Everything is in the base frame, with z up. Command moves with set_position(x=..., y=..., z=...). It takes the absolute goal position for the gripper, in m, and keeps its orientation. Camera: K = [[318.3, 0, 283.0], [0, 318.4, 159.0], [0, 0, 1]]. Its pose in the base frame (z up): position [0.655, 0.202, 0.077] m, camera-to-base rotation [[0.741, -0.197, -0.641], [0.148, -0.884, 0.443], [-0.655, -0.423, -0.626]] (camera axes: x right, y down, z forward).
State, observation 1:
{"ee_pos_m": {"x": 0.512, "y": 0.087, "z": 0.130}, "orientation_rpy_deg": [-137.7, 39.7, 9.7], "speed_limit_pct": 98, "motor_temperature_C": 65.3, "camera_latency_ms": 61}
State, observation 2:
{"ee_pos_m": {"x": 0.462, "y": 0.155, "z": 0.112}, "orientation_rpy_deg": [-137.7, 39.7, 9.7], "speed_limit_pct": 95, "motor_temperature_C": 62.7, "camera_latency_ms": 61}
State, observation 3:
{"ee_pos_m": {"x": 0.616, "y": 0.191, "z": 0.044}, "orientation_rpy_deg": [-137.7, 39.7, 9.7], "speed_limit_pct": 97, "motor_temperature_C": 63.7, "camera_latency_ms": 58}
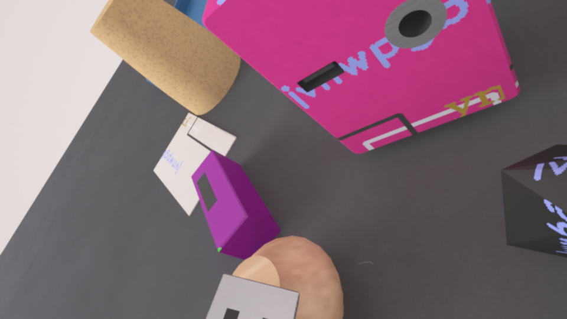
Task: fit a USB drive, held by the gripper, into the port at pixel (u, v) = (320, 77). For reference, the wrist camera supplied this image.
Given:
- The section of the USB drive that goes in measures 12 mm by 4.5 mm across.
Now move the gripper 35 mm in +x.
set_position(x=0.651, y=0.191, z=0.044)
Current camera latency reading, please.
58 ms
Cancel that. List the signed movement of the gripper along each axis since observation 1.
{"x": 0.104, "y": 0.104, "z": -0.086}
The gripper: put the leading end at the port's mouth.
set_position(x=0.612, y=0.245, z=0.031)
